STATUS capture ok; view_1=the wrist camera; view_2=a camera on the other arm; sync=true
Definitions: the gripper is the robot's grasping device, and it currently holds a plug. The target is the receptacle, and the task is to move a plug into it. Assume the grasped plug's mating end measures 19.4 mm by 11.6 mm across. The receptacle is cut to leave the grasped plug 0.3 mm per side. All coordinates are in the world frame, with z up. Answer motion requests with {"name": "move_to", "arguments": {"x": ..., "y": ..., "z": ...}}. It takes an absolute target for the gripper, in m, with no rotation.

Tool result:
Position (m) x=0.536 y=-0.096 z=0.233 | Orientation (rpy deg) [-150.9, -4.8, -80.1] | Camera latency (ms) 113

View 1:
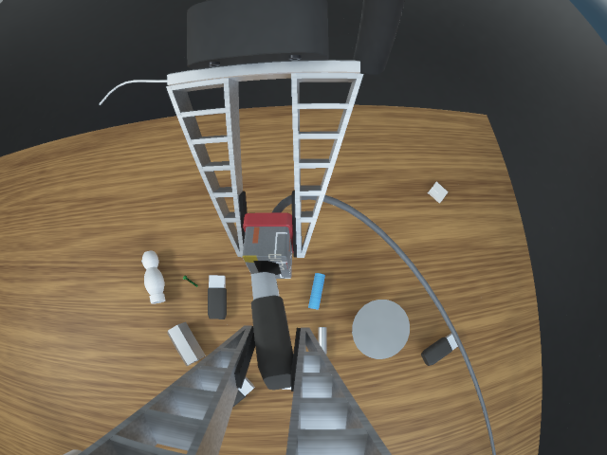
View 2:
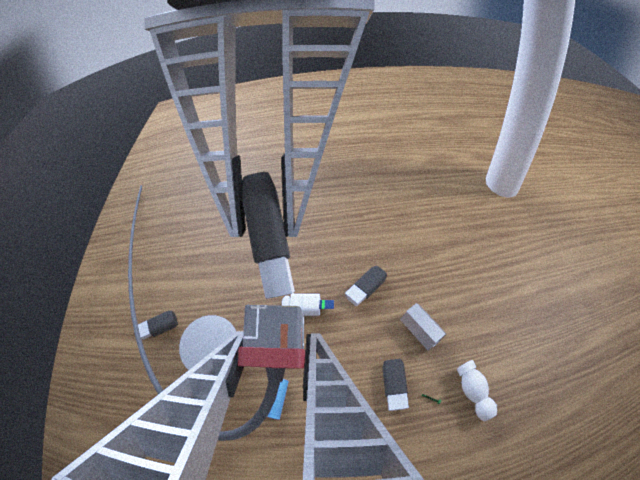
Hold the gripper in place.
{"name": "move_to", "arguments": {"x": 0.536, "y": -0.096, "z": 0.233}}
